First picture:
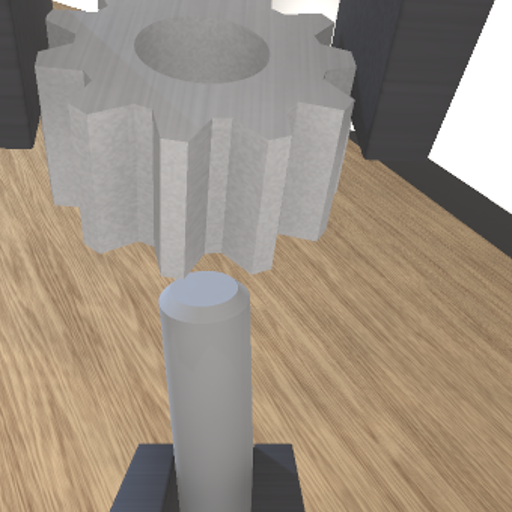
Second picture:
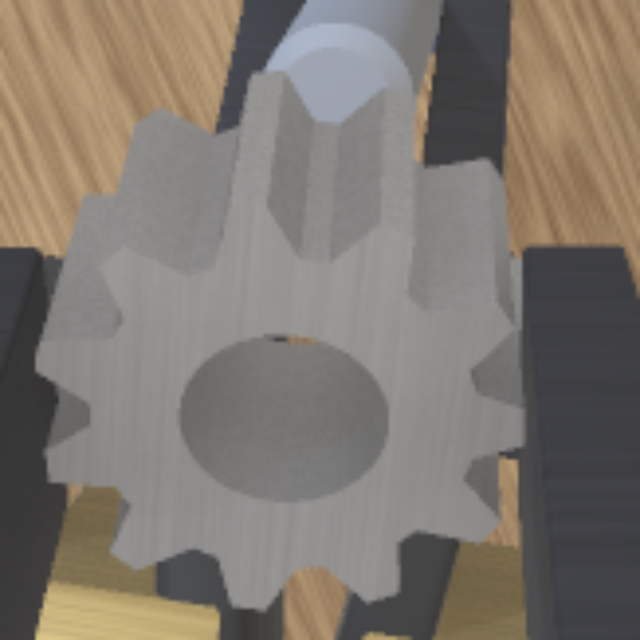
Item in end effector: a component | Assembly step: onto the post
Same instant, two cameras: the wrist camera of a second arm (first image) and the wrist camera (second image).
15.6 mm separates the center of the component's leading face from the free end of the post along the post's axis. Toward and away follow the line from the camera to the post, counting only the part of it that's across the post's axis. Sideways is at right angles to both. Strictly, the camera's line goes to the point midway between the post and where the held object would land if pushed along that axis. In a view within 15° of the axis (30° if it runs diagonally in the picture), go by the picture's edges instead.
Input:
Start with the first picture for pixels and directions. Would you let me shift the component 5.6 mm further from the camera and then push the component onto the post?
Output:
No. Swing the component's tail end 5 degrees to the left and 15 degrees further from the camera, pivoting on its leading end. Then make that move, and slide it straight on.
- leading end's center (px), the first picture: (197, 179)
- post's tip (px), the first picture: (204, 287)
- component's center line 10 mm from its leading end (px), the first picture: (201, 85)
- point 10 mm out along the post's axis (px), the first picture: (199, 208)
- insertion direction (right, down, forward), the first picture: [0.00, 0.84, 0.54]
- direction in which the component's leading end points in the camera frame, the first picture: [-0.11, 0.68, 0.73]
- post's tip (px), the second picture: (334, 103)
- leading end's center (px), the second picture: (299, 268)
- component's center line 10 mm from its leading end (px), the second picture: (288, 377)
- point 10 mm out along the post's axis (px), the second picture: (313, 148)
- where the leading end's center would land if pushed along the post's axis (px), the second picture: (333, 183)
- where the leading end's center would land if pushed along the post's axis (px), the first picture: (205, 315)
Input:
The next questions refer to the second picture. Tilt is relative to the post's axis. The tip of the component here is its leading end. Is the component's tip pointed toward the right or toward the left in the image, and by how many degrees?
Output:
Toward the left, 10°
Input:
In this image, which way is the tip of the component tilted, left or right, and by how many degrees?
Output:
Left, 10 degrees
